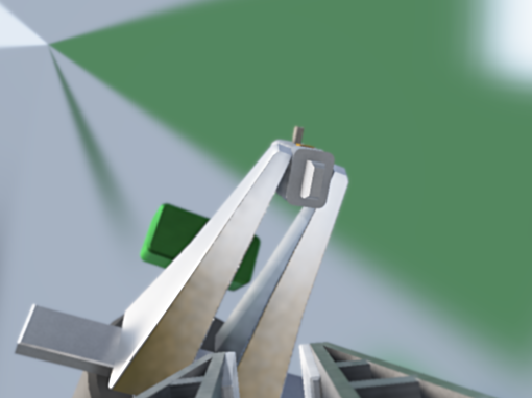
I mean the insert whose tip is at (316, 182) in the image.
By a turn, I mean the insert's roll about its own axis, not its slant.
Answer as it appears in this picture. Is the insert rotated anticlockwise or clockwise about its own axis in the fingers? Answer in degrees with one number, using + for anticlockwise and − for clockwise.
11
